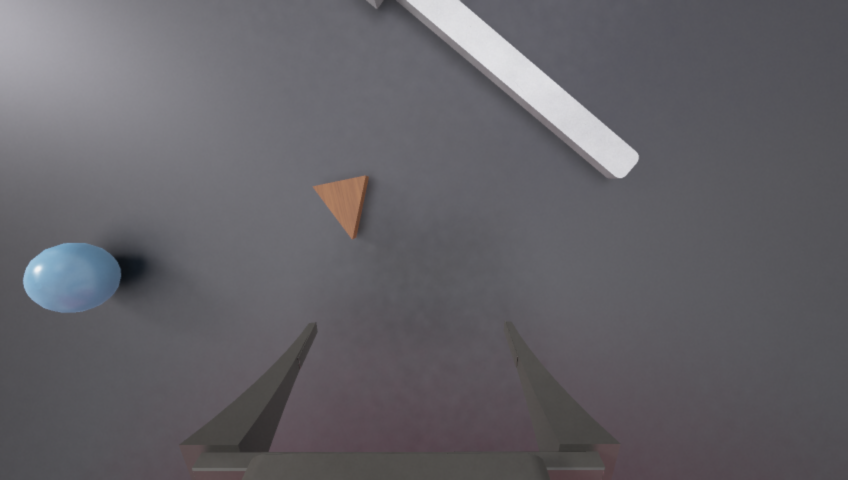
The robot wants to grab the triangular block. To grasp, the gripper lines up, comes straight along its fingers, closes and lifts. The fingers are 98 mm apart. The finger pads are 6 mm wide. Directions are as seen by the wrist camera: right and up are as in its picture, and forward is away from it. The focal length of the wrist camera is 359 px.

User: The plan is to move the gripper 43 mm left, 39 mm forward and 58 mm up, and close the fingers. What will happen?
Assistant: It's held firmly, and lifts cleanly.

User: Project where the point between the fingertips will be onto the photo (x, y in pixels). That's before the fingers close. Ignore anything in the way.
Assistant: (344, 219)

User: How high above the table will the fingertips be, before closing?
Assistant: 7 mm
